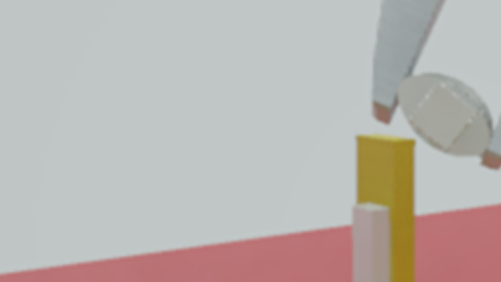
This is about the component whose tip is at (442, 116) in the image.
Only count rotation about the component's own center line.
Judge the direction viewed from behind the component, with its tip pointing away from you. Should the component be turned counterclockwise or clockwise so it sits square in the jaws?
clockwise
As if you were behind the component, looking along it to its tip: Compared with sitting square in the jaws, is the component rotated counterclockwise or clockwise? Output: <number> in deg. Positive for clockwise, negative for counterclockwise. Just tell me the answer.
-16
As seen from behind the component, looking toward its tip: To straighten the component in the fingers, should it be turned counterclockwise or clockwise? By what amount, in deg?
16° clockwise
